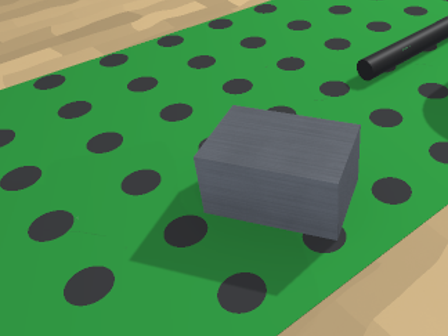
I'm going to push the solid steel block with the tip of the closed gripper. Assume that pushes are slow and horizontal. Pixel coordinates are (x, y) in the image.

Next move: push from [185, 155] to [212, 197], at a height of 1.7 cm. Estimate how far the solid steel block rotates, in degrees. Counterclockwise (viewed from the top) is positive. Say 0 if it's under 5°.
32
